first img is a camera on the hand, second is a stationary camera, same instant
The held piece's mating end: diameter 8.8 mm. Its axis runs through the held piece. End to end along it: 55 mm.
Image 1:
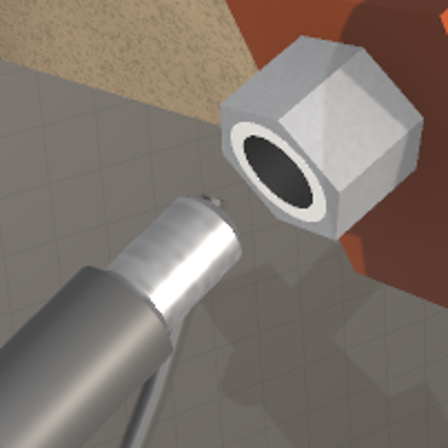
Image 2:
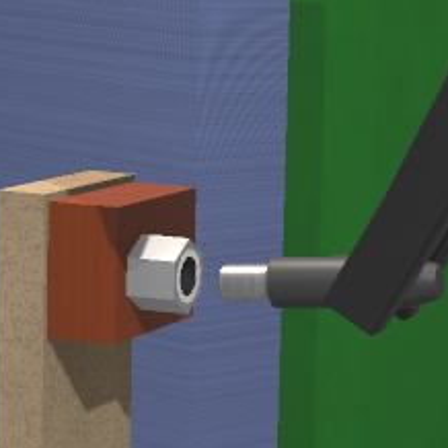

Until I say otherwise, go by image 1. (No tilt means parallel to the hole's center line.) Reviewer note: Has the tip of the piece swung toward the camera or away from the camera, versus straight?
The tip has swung 3° away from the camera.

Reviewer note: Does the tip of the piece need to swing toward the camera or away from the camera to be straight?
The tip needs to swing 3° toward the camera.

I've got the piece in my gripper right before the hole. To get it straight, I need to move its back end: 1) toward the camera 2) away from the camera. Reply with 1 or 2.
2

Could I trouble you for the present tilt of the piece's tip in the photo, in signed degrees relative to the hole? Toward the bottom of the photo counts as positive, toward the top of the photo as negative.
-4°
